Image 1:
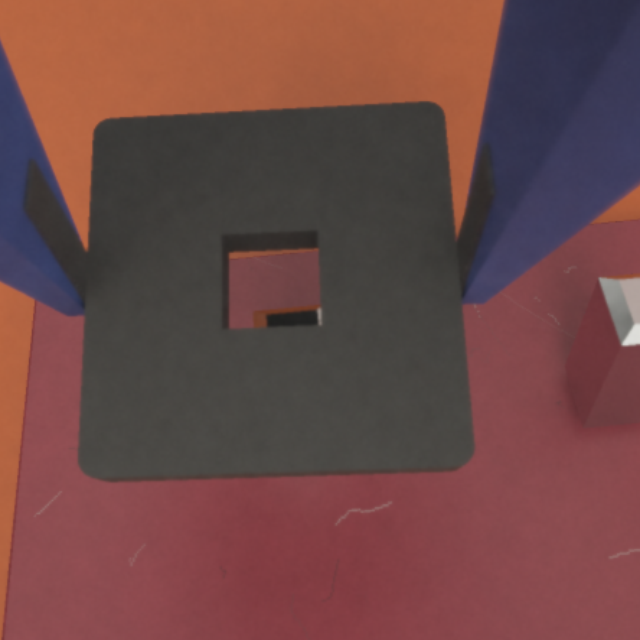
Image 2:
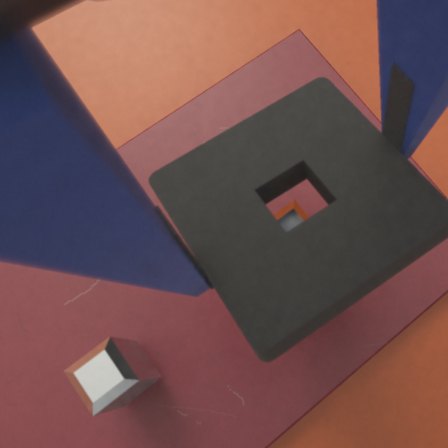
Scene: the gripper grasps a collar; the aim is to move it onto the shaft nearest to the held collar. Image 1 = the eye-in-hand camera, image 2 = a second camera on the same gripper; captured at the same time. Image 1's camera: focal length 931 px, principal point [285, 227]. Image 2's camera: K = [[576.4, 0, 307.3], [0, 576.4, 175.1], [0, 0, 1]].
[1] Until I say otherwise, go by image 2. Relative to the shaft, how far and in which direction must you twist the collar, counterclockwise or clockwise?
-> Twist it 4° counterclockwise.
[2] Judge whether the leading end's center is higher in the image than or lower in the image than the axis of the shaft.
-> Higher
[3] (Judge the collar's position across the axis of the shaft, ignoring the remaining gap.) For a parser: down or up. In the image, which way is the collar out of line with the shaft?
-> up
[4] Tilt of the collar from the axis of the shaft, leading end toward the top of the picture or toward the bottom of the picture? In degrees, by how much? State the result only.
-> 15 degrees down
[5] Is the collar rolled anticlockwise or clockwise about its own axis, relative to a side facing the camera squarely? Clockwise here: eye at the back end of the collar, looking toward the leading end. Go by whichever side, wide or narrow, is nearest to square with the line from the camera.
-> Anticlockwise
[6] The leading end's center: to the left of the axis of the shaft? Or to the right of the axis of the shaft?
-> Right
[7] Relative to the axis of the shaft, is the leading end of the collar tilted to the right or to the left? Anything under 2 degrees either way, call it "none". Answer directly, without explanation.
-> Right
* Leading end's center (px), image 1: [275, 294]
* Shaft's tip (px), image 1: [294, 334]
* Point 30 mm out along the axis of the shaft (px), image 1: [281, 204]
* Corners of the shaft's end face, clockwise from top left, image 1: [265, 314], [317, 309], [323, 355], [269, 360]
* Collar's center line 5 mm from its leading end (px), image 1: [272, 284]
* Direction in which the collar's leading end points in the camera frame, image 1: [0.07, 0.33, 0.94]
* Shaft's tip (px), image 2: [290, 230]
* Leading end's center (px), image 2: [299, 212]
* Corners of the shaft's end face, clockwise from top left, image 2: [267, 227], [293, 208], [313, 233], [287, 252]
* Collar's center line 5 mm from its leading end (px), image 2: [296, 201]
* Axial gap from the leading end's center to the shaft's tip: 11 mm
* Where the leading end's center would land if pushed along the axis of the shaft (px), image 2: [296, 224]
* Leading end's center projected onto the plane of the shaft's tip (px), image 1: [280, 337]
